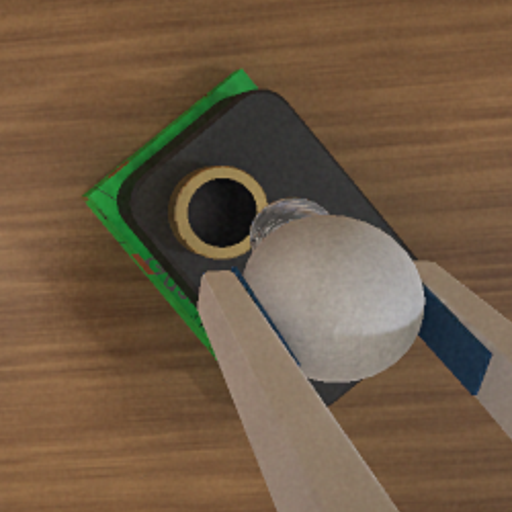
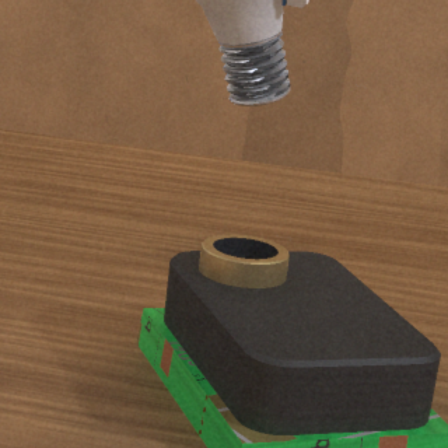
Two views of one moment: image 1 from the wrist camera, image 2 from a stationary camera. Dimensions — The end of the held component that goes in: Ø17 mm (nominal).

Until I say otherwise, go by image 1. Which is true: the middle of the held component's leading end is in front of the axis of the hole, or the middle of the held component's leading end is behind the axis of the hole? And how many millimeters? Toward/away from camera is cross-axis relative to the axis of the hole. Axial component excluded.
0.0 mm
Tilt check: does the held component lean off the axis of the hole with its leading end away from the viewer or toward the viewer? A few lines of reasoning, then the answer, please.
Leading end at (290, 235)
30 mm back along its center line: (321, 287)
If it were straight, that would be at (366, 246)
The difference has a component of 32.9 px toward the viewer
At about 5.88 px/mm, that's 32.9 / 5.88 = 5.6 mm
Its back end leans asin(5.6 / 30) = 11° that way, so its leading end points away from the viewer
Answer: away
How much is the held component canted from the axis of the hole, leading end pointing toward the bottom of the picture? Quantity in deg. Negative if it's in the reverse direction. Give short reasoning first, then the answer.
Leading end at (290, 235)
30 mm back along its center line: (321, 287)
If it were straight, that would be at (366, 246)
The difference has a component of 46.4 px toward the bottom of the picture
At about 5.86 px/mm, that's 46.4 / 5.86 = 7.9 mm
Its back end leans asin(7.9 / 30) = 15° that way, so its leading end points toward the top of the picture
Answer: -15
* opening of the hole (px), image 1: (222, 212)
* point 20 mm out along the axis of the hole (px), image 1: (251, 215)
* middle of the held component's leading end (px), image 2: (260, 95)
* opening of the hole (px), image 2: (245, 248)
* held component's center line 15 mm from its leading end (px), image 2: (250, 40)
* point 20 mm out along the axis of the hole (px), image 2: (254, 178)
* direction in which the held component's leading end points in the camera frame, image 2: [0.17, 0.85, 0.50]
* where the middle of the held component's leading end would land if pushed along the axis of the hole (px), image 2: (240, 250)
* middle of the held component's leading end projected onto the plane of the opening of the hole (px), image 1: (220, 224)
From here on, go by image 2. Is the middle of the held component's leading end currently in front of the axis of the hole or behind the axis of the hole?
in front
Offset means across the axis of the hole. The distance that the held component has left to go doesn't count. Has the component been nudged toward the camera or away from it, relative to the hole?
Toward it
